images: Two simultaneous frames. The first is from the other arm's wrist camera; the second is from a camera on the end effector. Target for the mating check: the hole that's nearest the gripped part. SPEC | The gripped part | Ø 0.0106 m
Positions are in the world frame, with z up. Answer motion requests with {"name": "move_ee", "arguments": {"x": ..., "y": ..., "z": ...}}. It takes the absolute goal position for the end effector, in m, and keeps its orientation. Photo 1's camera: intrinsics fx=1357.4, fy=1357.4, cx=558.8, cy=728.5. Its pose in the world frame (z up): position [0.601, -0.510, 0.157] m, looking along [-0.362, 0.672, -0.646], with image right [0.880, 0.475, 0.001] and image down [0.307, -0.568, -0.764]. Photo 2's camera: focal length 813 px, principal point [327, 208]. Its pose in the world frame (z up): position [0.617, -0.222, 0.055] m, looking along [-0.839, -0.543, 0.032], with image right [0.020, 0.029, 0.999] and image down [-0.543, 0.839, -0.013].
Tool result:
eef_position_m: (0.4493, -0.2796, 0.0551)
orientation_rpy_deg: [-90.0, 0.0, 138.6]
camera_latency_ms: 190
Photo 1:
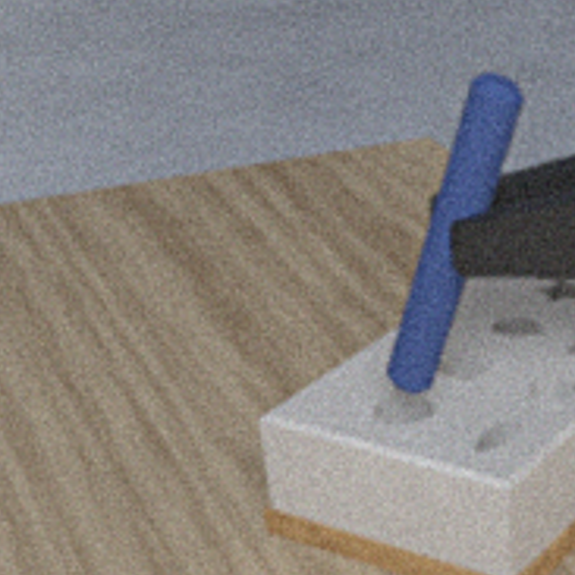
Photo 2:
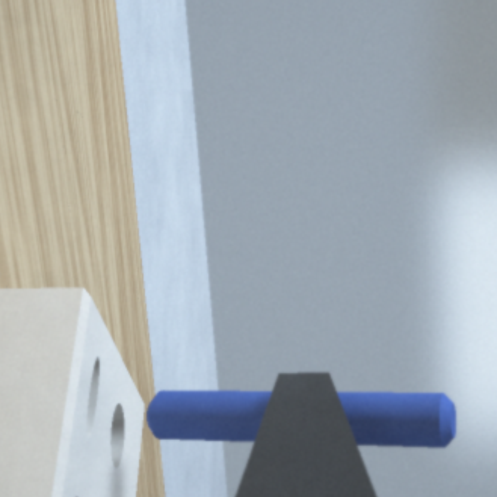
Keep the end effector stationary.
{"name": "move_ee", "arguments": {"x": 0.4493, "y": -0.2796, "z": 0.0551}}
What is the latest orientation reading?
[-90.0, 0.0, 138.6]
